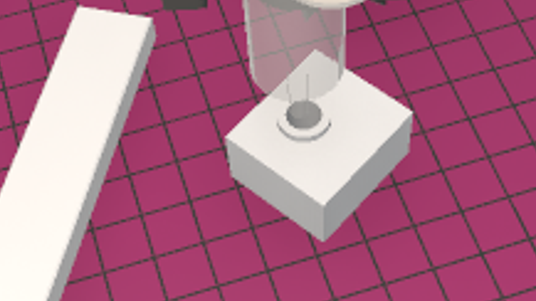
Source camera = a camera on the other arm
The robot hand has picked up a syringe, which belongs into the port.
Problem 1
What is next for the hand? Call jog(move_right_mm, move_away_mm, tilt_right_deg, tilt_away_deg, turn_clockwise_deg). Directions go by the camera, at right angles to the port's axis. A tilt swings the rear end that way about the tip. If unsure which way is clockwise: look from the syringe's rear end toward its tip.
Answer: jog(1.2, -1.0, 0, 0, 0)
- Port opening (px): [303, 114]
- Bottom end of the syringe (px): [299, 111]
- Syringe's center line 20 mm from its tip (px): [297, 63]
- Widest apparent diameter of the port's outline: 36 px
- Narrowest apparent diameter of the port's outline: 29 px
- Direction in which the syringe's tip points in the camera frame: [0.03, 0.48, 0.88]
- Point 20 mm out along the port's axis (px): [302, 66]
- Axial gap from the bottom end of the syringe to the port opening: 0.2 mm
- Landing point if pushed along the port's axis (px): [299, 111]
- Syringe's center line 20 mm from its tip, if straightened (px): [297, 63]
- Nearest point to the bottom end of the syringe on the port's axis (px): [303, 114]
